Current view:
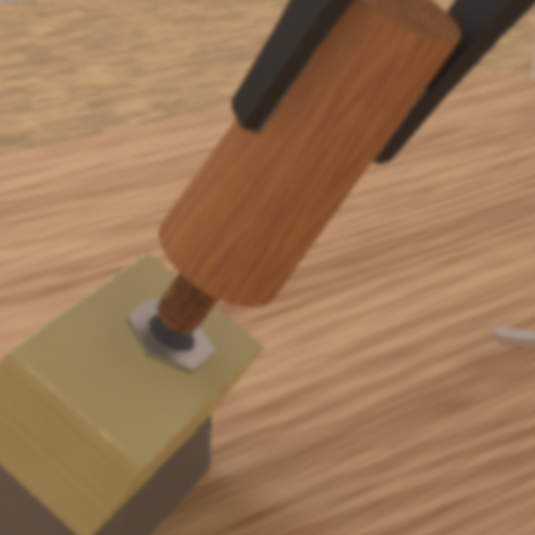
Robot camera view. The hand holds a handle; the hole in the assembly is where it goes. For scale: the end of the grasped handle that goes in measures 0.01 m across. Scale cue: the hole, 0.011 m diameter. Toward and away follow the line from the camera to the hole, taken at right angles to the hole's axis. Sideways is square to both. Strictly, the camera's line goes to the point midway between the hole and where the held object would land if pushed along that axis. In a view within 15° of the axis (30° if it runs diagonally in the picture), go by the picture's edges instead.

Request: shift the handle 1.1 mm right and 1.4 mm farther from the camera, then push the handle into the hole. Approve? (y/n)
No. That move goes the wrong way. Move the handle 1.1 mm right and 1.4 mm closer to the camera. Then slide it straight in.
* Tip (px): (176, 317)
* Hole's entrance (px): (172, 332)
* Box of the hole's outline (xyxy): [148, 313, 195, 352]
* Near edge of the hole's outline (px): (163, 345)
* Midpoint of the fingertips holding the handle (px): (307, 137)
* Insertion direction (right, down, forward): [-0.37, 0.69, 0.62]
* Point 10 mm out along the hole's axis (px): (195, 300)
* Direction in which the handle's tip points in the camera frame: [-0.37, 0.69, 0.62]
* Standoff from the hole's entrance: 2.8 mm
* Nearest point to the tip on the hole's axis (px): (178, 323)
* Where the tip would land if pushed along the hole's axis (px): (169, 326)
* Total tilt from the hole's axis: 0°
